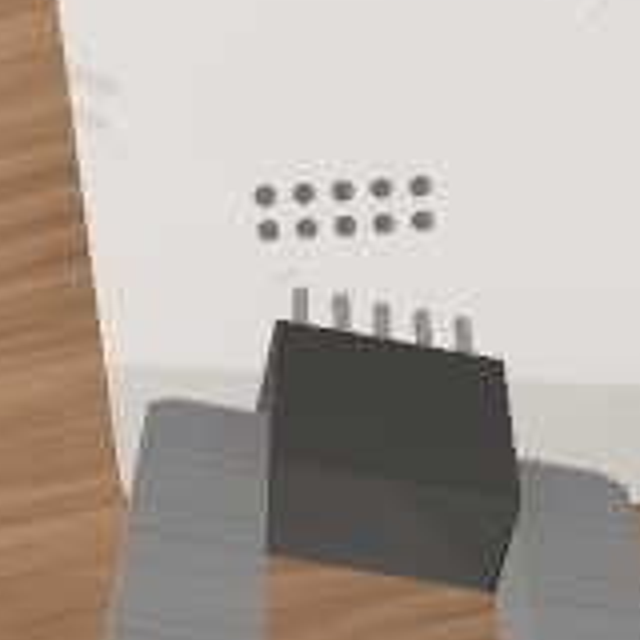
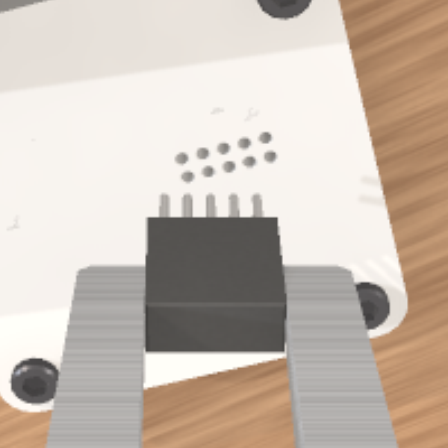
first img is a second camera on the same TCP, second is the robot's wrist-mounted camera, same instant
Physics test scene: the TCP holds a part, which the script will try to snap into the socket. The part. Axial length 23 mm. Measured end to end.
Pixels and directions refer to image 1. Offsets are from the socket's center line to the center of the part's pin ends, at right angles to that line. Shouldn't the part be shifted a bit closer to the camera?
Yes

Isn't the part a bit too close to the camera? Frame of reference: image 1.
No

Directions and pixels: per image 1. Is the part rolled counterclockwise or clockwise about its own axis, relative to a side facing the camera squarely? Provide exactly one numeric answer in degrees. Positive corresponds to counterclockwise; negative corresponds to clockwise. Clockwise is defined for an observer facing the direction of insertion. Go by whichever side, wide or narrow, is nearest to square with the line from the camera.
-14

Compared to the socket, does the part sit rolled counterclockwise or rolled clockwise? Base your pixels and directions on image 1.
Clockwise

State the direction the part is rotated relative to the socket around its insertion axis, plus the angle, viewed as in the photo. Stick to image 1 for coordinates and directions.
clockwise, 16°

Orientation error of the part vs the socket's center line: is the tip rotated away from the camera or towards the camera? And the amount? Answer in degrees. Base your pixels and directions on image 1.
Away, 1°

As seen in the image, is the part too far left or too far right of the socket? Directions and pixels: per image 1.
Too far right

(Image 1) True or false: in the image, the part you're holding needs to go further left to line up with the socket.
True
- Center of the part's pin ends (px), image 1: [377, 326]
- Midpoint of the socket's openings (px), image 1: [344, 209]
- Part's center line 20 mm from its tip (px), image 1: [384, 499]
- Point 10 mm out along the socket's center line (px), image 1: [345, 282]
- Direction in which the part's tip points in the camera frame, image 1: [0.00, -0.53, 0.85]
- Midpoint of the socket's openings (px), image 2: [226, 158]
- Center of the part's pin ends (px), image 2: [210, 207]
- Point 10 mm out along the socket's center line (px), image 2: [228, 199]
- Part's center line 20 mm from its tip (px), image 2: [214, 310]
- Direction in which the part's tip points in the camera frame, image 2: [0.00, -0.56, 0.83]
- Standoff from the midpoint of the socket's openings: 13.3 mm
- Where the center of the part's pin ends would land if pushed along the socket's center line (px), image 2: [208, 151]
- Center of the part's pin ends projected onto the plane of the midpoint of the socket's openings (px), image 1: [373, 227]

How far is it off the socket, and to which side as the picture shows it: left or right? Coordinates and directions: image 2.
2.1 mm to the left

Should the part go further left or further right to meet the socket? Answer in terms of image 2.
right
